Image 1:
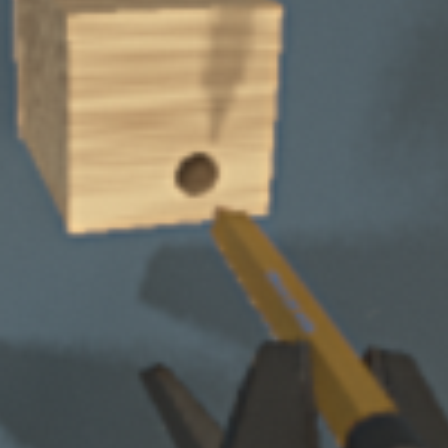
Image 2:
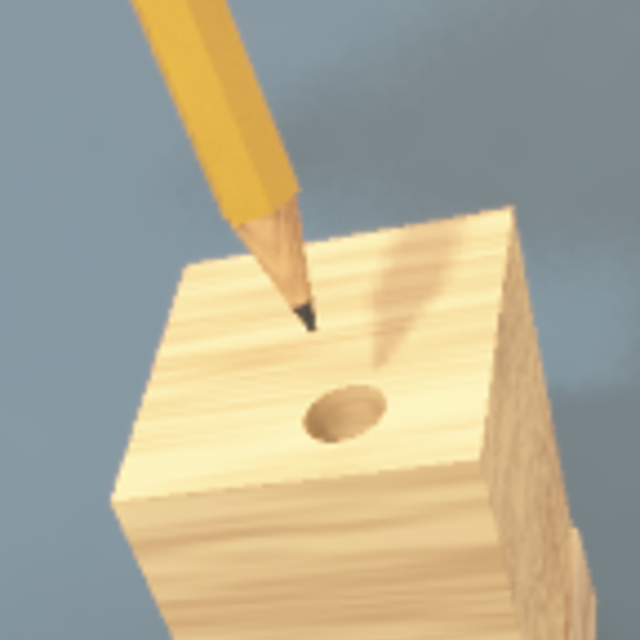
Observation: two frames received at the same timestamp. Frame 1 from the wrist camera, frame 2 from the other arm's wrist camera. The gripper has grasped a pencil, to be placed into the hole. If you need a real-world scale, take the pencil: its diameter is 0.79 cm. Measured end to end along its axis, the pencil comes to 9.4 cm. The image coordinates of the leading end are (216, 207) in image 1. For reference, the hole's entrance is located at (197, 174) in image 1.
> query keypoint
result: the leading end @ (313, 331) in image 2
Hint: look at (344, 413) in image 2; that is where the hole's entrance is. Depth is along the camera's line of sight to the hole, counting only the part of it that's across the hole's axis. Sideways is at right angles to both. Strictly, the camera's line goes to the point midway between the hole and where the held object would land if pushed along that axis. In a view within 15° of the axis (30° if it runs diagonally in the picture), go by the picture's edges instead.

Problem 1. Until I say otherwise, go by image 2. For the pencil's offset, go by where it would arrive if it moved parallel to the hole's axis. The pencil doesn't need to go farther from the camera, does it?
Yes, it does.
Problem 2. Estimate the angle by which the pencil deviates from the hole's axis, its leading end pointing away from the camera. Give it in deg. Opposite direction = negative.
-11
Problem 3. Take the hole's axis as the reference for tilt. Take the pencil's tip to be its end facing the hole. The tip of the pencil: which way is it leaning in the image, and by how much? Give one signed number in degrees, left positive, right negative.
-5°
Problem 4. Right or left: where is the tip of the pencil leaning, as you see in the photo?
right
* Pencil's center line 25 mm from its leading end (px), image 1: (248, 253)
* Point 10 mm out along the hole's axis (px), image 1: (215, 197)
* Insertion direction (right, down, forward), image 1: [-0.13, -0.51, 0.85]
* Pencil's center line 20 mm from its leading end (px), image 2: (233, 136)
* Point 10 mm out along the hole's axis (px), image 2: (320, 333)
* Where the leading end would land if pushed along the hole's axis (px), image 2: (340, 422)
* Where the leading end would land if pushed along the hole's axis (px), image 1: (195, 181)
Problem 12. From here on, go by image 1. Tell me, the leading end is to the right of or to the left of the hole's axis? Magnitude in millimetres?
1.0 mm left
